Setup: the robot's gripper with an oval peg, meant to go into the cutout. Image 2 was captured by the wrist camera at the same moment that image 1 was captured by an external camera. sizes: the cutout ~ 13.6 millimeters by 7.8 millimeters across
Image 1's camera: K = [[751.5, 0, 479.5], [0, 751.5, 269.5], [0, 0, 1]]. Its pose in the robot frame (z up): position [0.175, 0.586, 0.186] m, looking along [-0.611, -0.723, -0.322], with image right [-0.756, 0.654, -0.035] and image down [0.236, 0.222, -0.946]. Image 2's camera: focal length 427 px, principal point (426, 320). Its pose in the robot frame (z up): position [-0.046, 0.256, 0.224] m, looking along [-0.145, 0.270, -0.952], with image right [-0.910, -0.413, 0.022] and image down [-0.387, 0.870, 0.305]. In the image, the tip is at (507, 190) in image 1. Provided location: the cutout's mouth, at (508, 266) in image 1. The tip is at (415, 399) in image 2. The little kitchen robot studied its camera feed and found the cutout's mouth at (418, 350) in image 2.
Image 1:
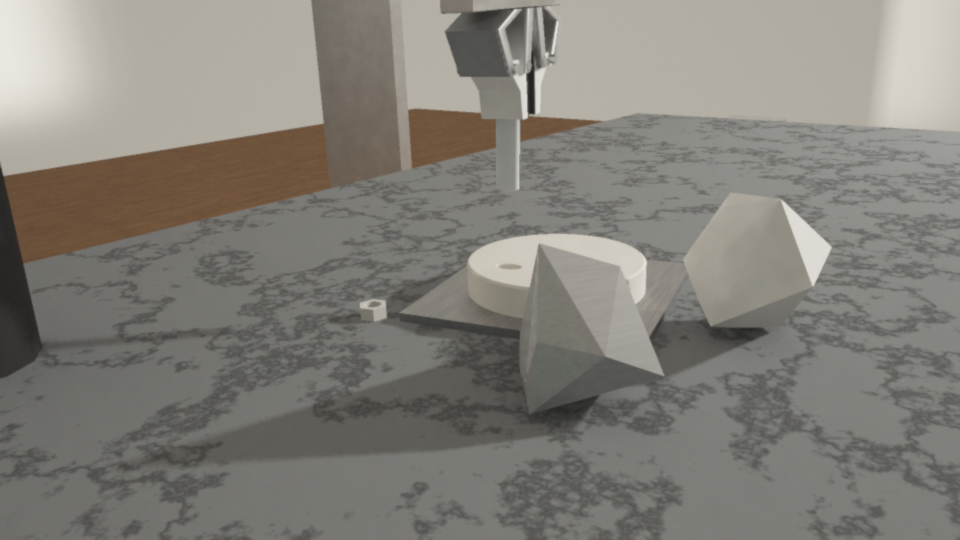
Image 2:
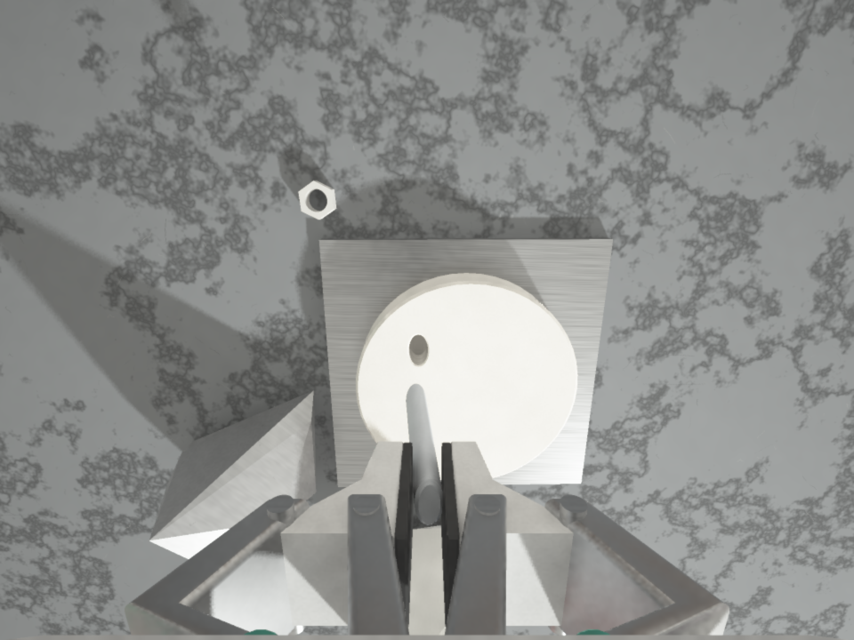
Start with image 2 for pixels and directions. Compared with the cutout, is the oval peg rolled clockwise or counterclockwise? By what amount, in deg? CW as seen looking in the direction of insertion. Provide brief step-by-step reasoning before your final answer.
Across its tip, its midline runs from (408, 399) to (423, 399)
Matched to the cutout, that would run from (408, 399) to (423, 399)
So it's rolled about 0°
So: 0°

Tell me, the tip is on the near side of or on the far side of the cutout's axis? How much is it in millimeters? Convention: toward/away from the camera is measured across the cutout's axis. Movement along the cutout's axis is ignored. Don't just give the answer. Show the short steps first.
Image 2: tip at (415, 399), cutout at (418, 350)
Image 1: tip at (507, 190), cutout at (508, 266)
Let g be the gap along the axis, d the offset away from image 2's camera, and s the offset to the right in image 2
s ≈ -0.9 mm
In image 2 it looks 15.5 mm out along the axis: 0.37 g + 0.93 d + 0.01 s = 15.5
In image 1 it looks 37.8 mm out along the axis: 0.95 g - 0.13 d + 0.29 s = 37.8
Solving: g = 40.2 mm, d = 0.7 mm
So: far side, 0.7 mm

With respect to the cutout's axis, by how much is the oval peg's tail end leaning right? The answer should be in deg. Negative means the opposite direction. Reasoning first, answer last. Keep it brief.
Tip at (415, 399)
30 mm back along its center line: (423, 457)
If it were straight, that would be at (415, 457)
The difference has a component of 7.9 px right
At about 3.99 px/mm, that's 7.9 / 3.99 = 2.0 mm
Its tail end leans asin(2.0 / 30) = 4° that way, so its tip points left
So: 4

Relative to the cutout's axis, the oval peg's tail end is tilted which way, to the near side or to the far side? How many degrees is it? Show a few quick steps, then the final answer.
If it were straight, the oval peg would be seen about 28° from end-on
It's seen about 29° from end-on
Its tail end leans 29 - 28 = 1° to the far side, so its tip points to the near side
So: far side, 1°
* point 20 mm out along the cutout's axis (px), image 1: (507, 228)
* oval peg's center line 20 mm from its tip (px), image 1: (507, 149)
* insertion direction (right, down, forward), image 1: [0.04, 0.95, 0.32]
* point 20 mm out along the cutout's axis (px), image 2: (418, 371)
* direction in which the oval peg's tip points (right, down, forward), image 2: [-0.09, -0.31, 0.95]
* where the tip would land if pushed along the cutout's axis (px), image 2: (416, 351)
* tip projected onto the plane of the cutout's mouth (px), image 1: (509, 267)
